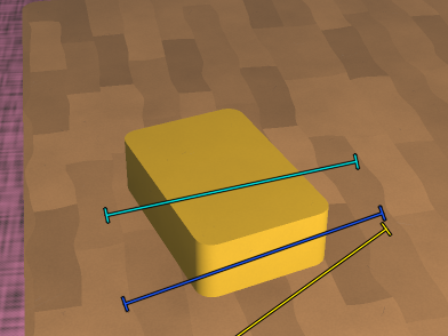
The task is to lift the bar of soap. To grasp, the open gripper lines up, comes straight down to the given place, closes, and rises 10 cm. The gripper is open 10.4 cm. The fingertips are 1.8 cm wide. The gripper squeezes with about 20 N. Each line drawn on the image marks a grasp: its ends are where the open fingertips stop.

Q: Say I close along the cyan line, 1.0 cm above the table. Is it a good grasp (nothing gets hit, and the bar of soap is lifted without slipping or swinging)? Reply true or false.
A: true
